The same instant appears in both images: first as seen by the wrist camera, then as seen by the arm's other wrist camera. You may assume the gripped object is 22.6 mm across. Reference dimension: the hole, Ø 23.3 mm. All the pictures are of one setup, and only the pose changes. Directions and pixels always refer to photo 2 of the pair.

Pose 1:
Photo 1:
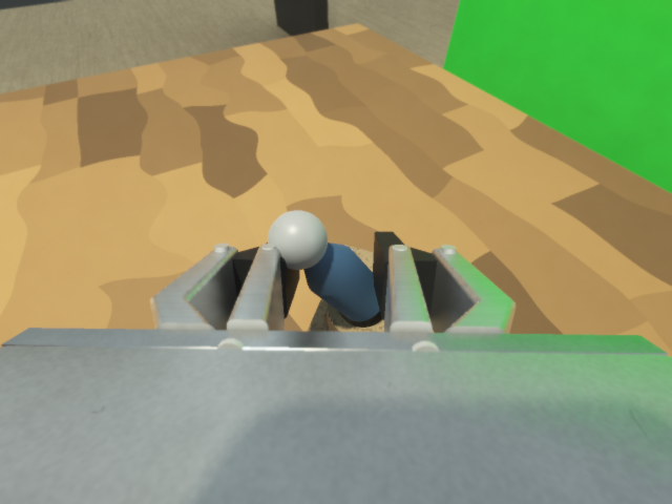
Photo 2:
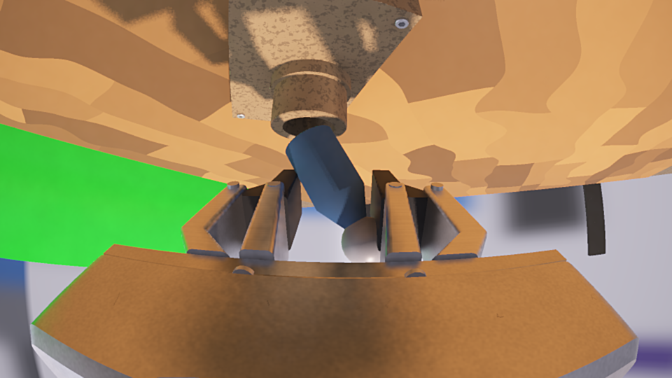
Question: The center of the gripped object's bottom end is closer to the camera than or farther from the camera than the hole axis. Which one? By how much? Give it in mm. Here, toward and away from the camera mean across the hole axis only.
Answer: 0 mm
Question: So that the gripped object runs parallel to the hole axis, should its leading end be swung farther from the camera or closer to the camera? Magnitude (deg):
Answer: closer, 6°
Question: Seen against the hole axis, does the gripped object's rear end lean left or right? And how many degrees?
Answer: right, 29°
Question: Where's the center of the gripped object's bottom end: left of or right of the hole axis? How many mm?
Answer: 0 mm
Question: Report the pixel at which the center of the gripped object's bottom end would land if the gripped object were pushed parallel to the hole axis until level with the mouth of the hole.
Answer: (308,128)
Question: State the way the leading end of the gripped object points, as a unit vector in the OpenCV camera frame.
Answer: [-0.49, -0.85, 0.20]

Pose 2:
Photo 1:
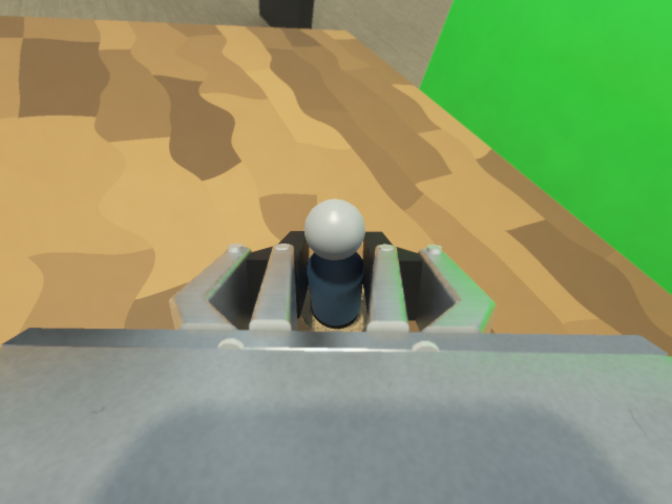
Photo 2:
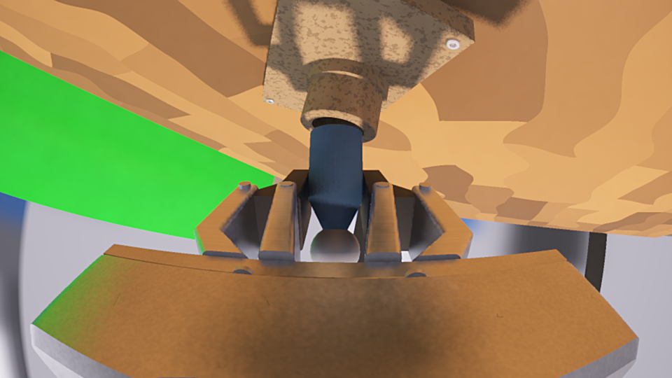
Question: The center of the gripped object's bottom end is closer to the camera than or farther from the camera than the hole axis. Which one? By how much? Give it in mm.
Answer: 0 mm
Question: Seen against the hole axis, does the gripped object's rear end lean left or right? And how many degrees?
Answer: right, 11°
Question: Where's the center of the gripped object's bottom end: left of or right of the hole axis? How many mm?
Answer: 0 mm
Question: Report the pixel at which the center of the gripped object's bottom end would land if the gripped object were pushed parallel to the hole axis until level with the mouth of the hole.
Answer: (337,128)
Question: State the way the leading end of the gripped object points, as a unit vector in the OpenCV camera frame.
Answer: [0.01, -0.99, 0.17]

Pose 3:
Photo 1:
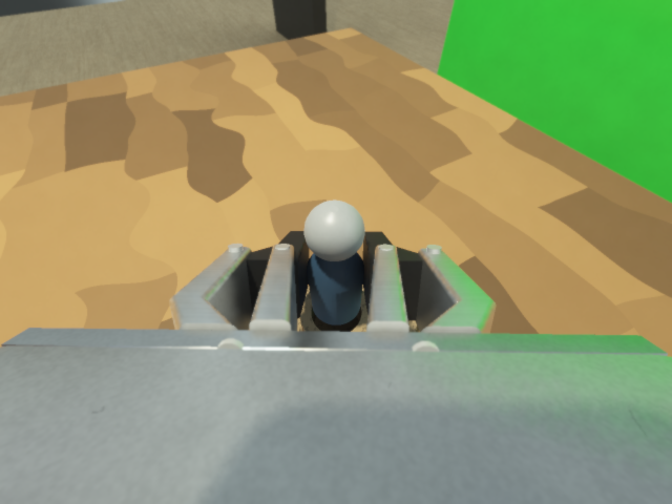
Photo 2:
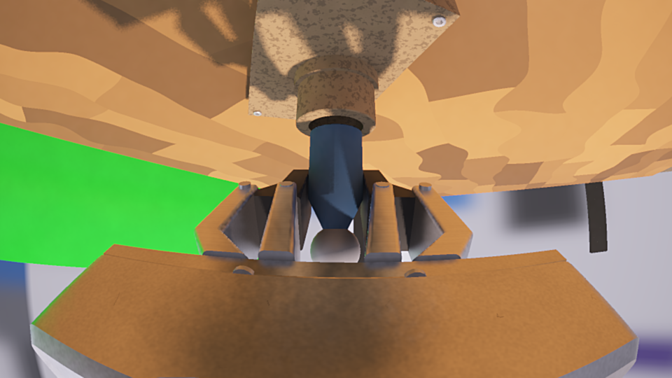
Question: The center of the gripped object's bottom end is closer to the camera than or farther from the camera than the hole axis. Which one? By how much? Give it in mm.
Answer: farther, 4 mm
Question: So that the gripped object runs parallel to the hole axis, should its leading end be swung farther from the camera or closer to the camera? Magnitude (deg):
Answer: 0°
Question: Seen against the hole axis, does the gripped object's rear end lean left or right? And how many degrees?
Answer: 0°
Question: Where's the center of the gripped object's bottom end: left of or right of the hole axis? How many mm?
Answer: 0 mm
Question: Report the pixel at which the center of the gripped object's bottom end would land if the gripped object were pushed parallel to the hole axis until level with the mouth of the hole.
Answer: (336,130)
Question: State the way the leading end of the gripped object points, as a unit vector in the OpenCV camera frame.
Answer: [0.01, -0.98, 0.18]
